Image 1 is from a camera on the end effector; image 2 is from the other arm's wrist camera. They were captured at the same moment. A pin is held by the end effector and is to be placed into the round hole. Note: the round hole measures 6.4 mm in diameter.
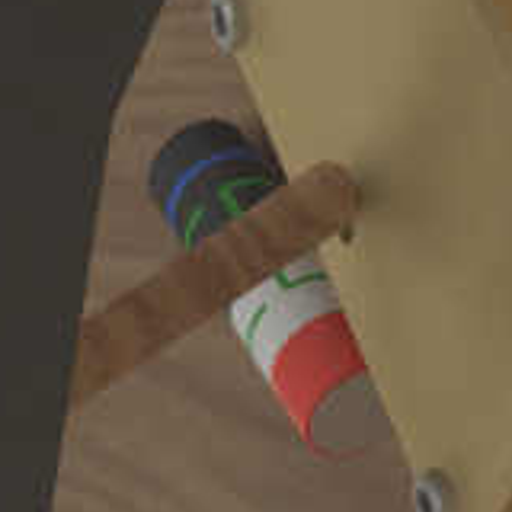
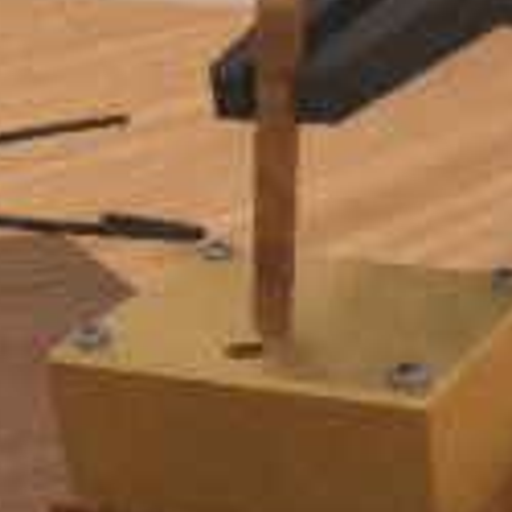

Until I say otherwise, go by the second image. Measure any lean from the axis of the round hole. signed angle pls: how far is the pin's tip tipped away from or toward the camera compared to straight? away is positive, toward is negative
+15.9°

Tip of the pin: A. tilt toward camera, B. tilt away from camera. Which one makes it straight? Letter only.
A

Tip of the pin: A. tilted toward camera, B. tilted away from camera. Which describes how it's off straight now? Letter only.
B

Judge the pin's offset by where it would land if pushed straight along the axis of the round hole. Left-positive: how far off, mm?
-4.2 mm

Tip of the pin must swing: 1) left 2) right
2

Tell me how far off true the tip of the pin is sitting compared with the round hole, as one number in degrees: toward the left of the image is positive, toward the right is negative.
7.3°

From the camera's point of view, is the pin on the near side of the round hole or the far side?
The far side.

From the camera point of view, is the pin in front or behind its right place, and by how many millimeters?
Behind, 4.4 mm

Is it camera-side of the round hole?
No.
